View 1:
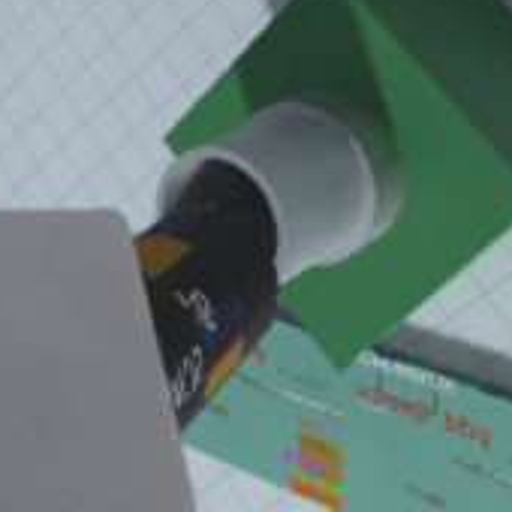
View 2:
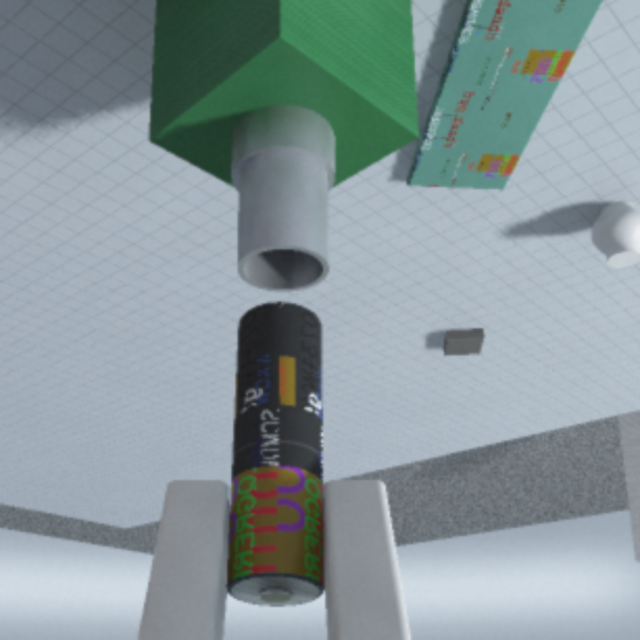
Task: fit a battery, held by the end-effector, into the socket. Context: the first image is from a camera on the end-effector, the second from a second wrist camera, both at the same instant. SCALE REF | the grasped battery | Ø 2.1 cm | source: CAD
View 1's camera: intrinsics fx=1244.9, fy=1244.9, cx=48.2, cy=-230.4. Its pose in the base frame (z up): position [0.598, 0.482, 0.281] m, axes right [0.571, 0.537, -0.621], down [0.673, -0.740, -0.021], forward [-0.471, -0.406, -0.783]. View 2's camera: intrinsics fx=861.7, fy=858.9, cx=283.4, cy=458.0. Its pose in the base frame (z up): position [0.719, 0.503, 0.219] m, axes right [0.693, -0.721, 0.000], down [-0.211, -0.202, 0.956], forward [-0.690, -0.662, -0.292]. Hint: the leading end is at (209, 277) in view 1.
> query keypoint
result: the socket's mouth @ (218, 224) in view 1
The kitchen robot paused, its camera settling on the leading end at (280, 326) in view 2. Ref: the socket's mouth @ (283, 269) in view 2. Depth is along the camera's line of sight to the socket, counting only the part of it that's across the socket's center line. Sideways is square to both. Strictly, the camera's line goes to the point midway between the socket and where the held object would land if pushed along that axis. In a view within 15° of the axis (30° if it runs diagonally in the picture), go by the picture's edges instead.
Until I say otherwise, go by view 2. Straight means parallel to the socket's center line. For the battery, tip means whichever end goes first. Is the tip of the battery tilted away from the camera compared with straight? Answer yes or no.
yes
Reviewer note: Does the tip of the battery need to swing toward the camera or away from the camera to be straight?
The tip needs to swing 11° toward the camera.
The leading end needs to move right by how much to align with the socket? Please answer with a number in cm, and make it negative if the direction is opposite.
0.08
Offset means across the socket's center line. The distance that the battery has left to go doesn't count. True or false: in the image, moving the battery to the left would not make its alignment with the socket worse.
False
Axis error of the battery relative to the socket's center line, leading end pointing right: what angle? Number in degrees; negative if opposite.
1
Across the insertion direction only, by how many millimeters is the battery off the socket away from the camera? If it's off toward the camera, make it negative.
-12.0 mm
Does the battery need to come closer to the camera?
No.
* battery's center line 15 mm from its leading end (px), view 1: (170, 314)
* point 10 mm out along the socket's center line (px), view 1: (186, 241)
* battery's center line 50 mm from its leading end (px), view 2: (276, 507)
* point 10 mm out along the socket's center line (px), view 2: (283, 303)
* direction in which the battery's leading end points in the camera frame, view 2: [0.01, -0.88, 0.47]
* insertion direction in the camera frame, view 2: [0.00, -0.96, 0.29]
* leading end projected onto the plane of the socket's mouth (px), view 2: (280, 246)
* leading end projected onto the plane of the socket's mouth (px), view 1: (284, 234)
